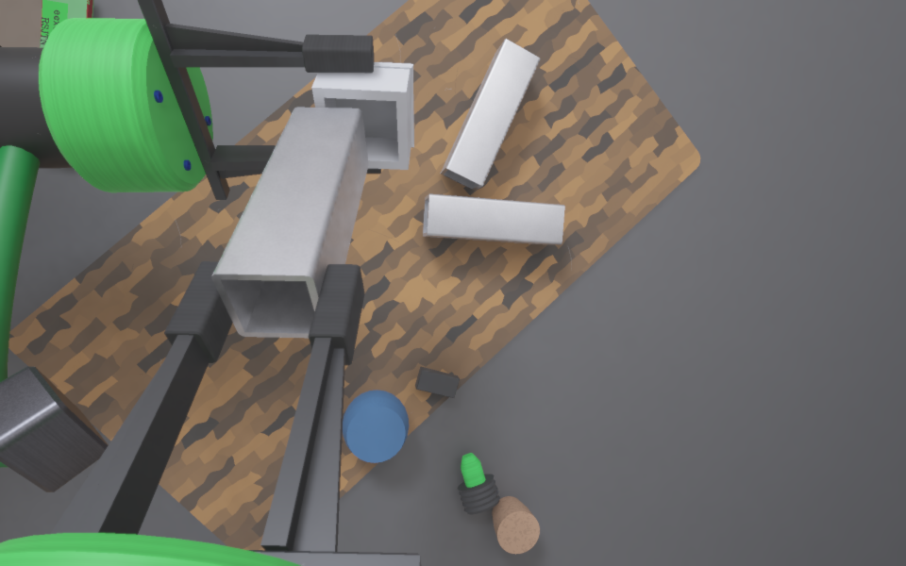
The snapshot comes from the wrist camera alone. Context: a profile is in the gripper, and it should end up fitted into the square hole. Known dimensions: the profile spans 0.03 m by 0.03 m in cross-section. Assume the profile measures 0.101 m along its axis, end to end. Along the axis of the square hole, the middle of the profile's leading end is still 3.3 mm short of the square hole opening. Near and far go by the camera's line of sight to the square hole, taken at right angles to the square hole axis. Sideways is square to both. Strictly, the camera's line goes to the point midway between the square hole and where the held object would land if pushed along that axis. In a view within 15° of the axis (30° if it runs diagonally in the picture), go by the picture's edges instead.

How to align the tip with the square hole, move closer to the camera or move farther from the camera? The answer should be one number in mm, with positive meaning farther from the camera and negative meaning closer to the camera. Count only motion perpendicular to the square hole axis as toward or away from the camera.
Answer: -6.8

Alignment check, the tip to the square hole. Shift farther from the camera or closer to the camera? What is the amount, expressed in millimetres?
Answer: Closer, 6.8 mm

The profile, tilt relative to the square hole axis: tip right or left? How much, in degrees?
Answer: Right, 1°

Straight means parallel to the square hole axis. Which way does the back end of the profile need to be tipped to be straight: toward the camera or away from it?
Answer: The back end needs to be tipped away from the camera.

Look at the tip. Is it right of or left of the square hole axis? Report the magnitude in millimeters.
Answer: Left, 12.2 mm

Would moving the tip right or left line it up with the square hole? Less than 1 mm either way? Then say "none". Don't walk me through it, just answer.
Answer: Right

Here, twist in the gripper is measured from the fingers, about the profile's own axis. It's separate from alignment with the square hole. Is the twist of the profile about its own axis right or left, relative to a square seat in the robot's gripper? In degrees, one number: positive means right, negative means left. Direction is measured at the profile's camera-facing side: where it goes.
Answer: 0

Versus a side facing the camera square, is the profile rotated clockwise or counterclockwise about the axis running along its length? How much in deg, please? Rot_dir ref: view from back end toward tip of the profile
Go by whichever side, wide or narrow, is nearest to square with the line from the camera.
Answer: Counterclockwise, 25°
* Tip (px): (332, 138)
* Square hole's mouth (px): (363, 131)
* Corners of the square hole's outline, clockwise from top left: (323, 97), (396, 101), (398, 161), (333, 159)
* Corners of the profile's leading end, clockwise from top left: (292, 107), (361, 108), (369, 167), (306, 166)
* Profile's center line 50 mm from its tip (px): (309, 206)
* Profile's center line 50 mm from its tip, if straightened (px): (310, 210)
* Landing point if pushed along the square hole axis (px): (333, 134)
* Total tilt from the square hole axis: 2°
